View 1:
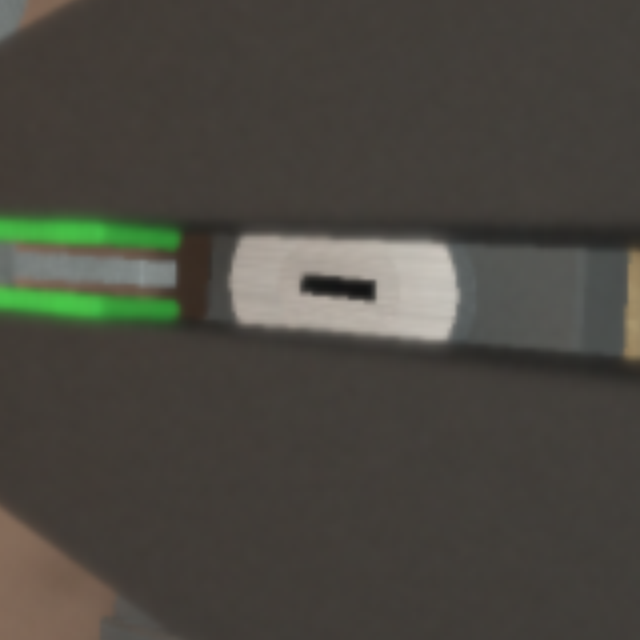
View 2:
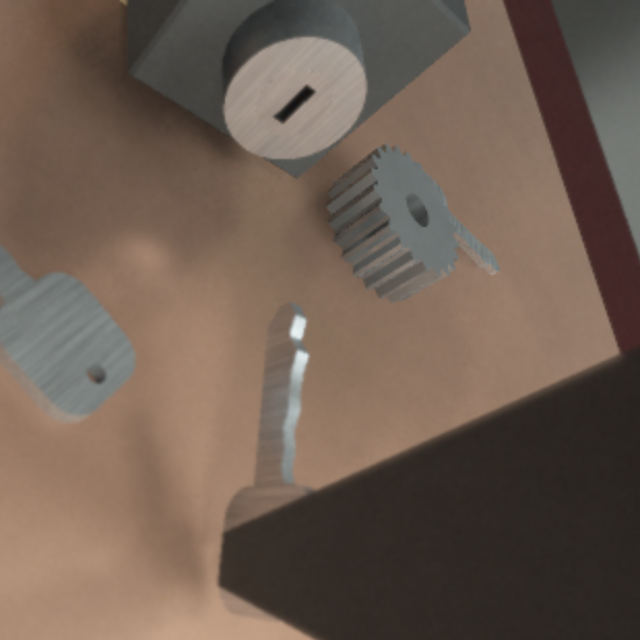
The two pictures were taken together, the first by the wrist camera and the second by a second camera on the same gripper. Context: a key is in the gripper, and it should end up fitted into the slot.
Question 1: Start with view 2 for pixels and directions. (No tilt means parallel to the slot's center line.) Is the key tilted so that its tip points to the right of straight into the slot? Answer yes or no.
yes
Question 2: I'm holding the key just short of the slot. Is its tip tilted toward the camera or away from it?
Toward the camera.
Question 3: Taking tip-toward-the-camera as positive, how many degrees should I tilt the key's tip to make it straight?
-9 degrees
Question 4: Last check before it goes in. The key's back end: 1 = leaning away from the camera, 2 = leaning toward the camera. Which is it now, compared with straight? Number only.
1
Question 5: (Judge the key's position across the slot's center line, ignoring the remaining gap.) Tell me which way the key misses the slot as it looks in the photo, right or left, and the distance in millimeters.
Left, 4 millimeters
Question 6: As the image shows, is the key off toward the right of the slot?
No
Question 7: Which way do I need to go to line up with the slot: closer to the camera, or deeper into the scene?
Closer to the camera.
